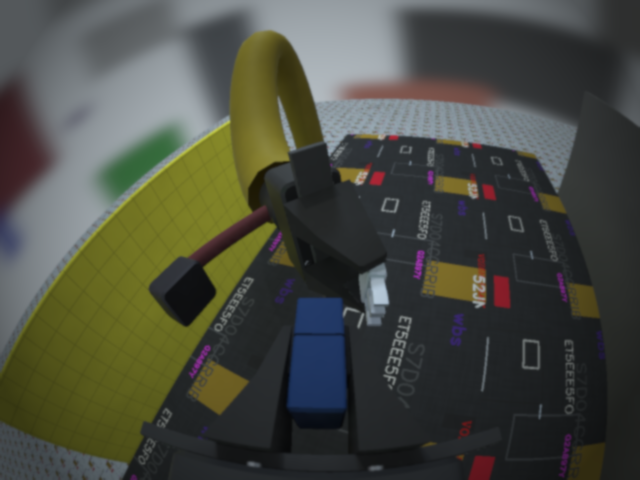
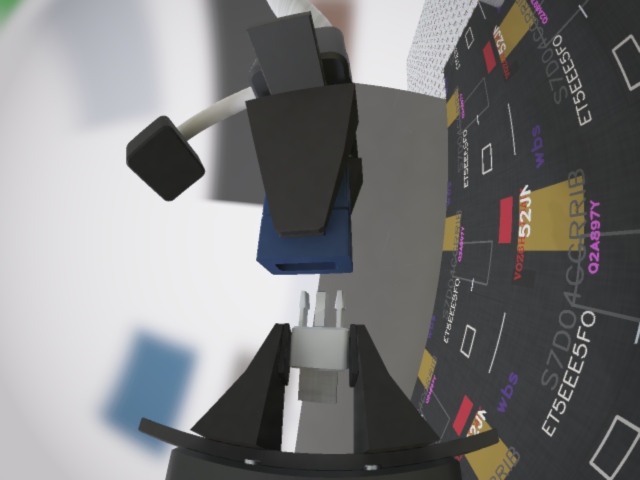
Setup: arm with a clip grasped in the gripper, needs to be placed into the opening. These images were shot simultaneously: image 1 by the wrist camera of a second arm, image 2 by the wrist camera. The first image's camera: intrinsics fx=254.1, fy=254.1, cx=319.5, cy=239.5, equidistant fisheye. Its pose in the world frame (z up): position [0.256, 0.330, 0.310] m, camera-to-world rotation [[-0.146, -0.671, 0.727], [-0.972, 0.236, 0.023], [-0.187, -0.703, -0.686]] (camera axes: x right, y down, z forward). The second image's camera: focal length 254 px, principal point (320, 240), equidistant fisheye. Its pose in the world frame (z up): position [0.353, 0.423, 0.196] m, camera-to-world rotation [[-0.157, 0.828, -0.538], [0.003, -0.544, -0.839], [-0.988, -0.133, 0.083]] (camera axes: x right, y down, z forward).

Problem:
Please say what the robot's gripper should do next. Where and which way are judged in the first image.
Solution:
Twist the clip 3.4° clockwise, as seen from its tail end. Shift the clip 26.4 mm left and 4.1 mm closer to the camera. Then slide it straight in.
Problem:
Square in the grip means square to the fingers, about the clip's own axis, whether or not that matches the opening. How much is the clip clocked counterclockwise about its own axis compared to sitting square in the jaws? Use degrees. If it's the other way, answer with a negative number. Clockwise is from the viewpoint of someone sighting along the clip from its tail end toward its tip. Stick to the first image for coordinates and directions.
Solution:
11.6
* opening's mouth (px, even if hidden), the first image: (321, 320)
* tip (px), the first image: (377, 315)
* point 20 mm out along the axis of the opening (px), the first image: (321, 288)
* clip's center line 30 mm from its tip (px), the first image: (370, 270)
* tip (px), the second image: (322, 292)
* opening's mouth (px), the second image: (306, 266)
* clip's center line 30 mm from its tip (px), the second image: (319, 359)
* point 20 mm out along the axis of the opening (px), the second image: (304, 322)
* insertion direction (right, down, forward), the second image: [0.02, -0.91, 0.42]
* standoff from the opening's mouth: 3.4 mm
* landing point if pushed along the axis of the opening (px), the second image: (322, 285)
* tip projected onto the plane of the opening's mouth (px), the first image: (378, 321)
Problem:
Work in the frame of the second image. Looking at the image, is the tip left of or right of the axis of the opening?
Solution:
right
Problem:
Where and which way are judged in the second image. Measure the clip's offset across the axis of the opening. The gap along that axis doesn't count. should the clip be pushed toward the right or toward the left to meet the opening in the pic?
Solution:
toward the left
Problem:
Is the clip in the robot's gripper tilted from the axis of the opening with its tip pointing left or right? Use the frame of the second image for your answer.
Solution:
right
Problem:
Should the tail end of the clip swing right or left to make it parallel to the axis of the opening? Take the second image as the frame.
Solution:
right
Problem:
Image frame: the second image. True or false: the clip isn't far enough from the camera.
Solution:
False
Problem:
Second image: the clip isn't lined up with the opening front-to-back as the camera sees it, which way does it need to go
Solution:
forward, toward the camera
